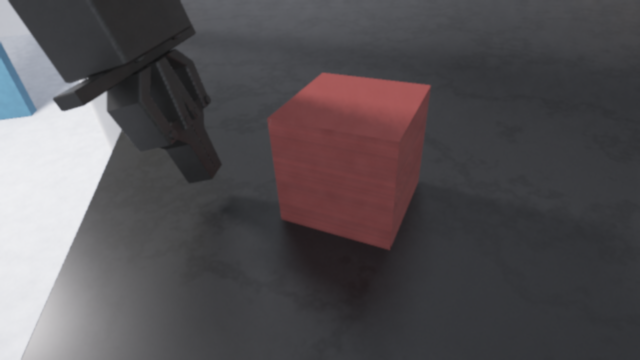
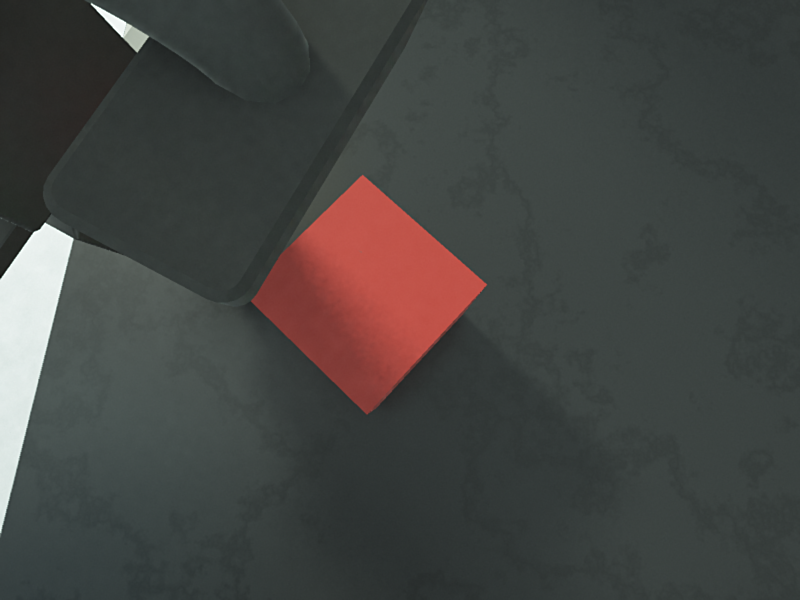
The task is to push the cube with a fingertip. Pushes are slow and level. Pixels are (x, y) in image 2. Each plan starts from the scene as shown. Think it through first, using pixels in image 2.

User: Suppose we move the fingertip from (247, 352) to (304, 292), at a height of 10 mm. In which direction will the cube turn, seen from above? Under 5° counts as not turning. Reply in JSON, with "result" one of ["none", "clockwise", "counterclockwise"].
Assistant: Center of mass: (370, 304)
Looking along the push, its line passes 29 mm left of the center of mass.
Pushing on the left turns it clockwise.
Answer: {"result": "clockwise"}

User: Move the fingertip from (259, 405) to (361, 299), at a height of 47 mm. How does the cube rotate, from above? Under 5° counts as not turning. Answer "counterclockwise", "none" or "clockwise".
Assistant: Center of mass: (370, 304)
Looking along the push, its line passes 1 mm left of the center of mass.
That leaves almost no lever to turn it.
Answer: none
